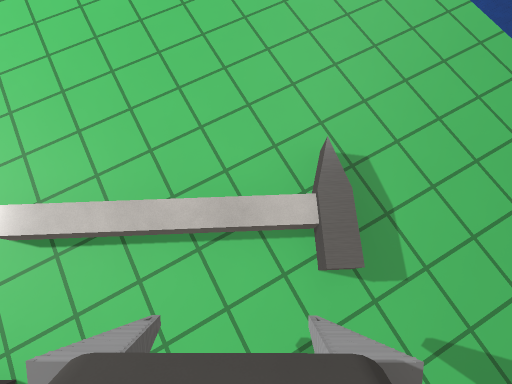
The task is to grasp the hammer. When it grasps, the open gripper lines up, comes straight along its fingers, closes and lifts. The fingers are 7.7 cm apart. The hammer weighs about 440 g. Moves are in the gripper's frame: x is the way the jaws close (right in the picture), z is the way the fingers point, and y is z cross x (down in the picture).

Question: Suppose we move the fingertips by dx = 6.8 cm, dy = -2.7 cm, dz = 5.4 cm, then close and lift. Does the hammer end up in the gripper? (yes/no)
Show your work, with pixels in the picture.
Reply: Open fingertips: (282, 240) and (391, 241)
Their height above the table: 1.8 cm
Way in: clear.
The fingers overlap it by 1.0 cm from their tips.
Width at the pads: 2.5 cm
Once gripped, the pads press on it head-on.
Weight: about 440 g
Center of mass: (308, 214)
The pads can hold that.
Answer: yes

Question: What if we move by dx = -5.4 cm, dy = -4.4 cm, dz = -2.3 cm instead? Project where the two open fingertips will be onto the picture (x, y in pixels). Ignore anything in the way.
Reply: (8, 252) and (192, 253)

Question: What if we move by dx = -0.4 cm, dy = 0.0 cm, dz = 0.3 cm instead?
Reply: (155, 316) and (299, 317)
